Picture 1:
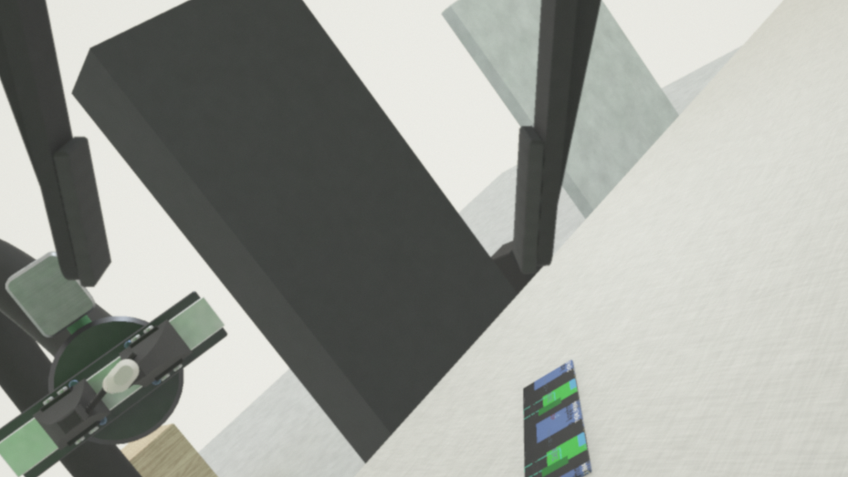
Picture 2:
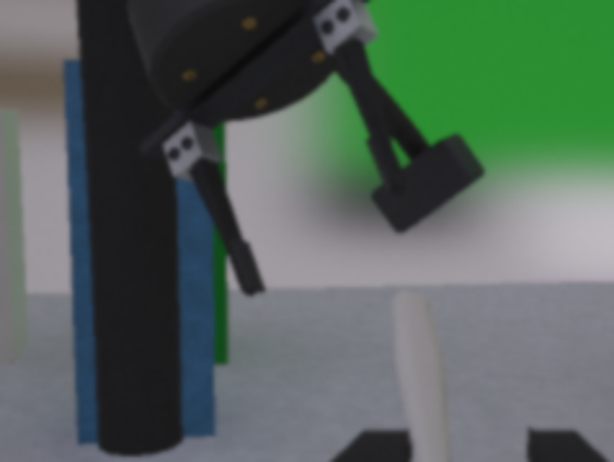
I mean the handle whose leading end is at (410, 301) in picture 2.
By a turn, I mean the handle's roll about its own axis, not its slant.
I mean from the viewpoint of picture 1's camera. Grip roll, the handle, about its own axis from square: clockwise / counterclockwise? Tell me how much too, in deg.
counterclockwise, 15.8°

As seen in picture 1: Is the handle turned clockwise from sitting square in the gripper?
no

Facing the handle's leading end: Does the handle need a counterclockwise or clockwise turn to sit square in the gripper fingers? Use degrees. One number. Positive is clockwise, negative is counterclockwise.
15.8
